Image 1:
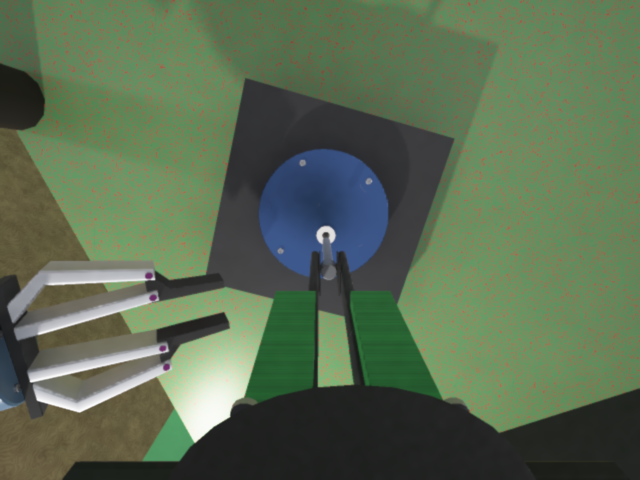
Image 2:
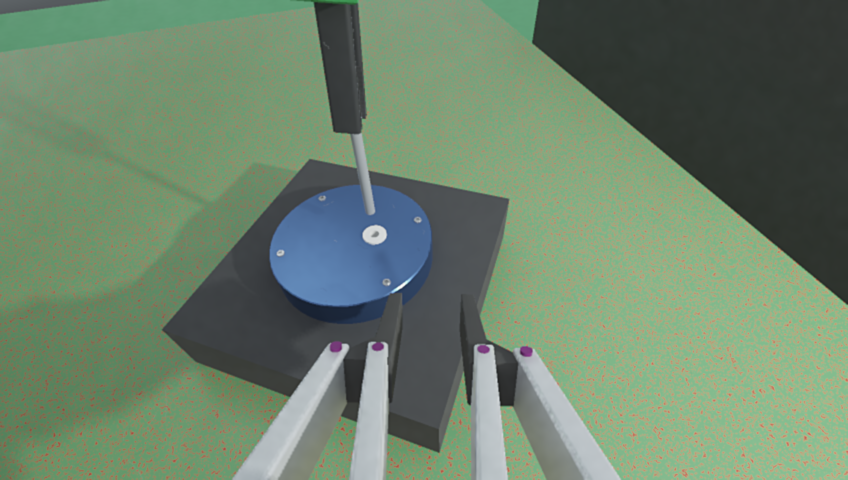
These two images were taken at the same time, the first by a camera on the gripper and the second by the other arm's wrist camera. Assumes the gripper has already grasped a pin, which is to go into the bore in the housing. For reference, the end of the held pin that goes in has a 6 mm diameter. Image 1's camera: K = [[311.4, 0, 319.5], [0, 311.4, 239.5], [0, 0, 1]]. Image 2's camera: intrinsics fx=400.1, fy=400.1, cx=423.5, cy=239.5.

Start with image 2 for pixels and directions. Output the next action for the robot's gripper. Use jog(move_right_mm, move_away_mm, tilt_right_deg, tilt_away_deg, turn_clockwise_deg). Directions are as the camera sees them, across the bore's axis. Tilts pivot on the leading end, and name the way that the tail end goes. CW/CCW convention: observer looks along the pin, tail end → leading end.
jog(0.0, 0.2, 0, 0, 0)

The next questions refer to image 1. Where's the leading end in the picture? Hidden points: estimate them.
(326, 241)

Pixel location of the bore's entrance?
(326, 235)

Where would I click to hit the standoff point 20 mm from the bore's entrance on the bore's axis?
(326, 240)

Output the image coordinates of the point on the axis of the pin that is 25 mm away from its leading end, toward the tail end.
(326, 248)

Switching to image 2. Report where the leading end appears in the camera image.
(370, 212)

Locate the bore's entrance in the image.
(374, 234)

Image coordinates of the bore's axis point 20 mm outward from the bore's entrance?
(370, 212)

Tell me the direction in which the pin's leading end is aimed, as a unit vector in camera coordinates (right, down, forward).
[0.03, 0.66, 0.75]

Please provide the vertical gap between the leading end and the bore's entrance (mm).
20.6

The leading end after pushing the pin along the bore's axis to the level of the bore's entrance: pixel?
(374, 234)

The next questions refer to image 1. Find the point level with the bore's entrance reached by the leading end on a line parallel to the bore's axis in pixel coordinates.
(325, 235)

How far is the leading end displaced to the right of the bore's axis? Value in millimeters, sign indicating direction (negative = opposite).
-0.2
